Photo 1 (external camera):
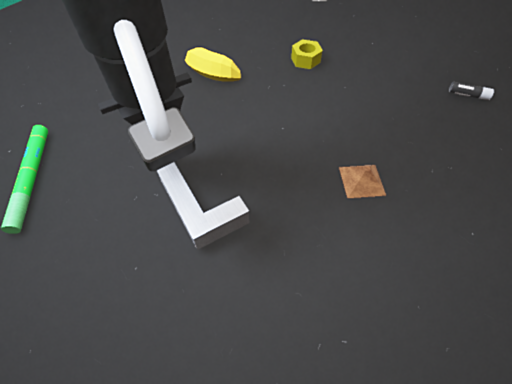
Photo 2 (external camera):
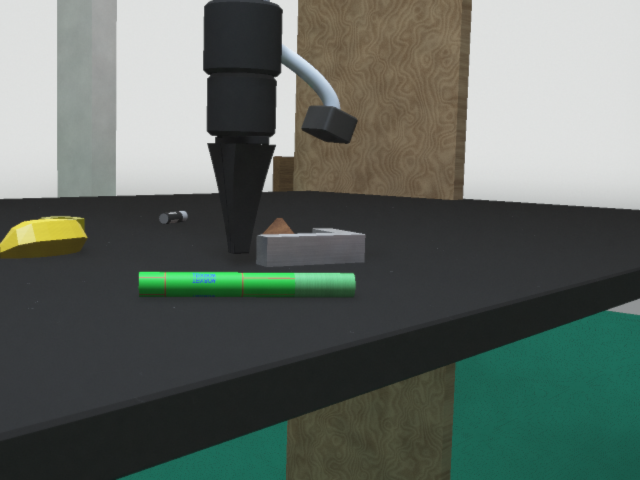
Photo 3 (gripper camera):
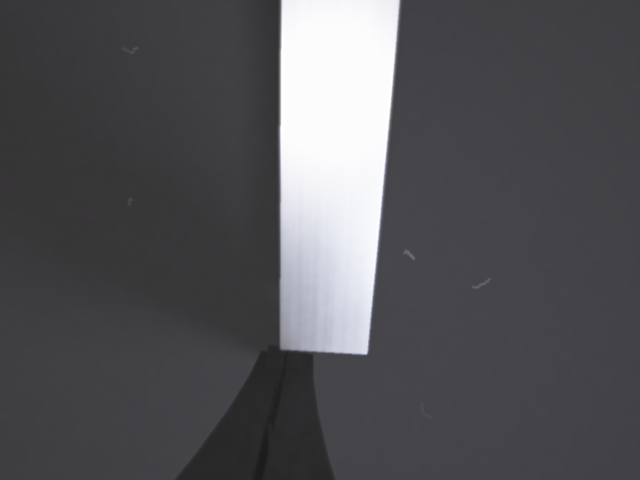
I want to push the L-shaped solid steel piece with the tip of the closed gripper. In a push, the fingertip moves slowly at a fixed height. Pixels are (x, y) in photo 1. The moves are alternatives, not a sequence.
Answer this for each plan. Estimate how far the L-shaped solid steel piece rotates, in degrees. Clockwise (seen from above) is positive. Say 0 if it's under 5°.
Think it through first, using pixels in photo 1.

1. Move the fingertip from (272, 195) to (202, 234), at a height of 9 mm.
Center of mass: (196, 207)
Looking along the push, its line passes 29 mm left of the center of mass.
Pushing on the left turns it clockwise.
Answer: 34

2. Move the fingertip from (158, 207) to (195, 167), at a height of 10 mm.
Center of mass: (196, 207)
Looking along the push, its line passes 35 mm left of the center of mass.
Pushing on the left turns it clockwise.
Answer: 38

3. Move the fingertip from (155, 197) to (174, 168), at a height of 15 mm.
Center of mass: (196, 207)
Looking along the push, its line passes 44 mm left of the center of mass.
Pushing on the left turns it clockwise.
Answer: 20

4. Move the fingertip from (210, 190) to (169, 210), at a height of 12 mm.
Center of mass: (196, 207)
Looking along the push, its line passes 11 mm right of the center of mass.
Pushing on the right turns it counterclockwise.
Answer: -17

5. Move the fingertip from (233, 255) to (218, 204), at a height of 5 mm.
Center of mass: (196, 207)
Looking along the push, its line passes 23 mm right of the center of mass.
Pushing on the right turns it counterclockwise.
Answer: -19

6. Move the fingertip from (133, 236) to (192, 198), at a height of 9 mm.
Center of mass: (196, 207)
Looking along the push, its line passes 14 mm left of the center of mass.
Pushing on the left turns it clockwise.
Answer: 17
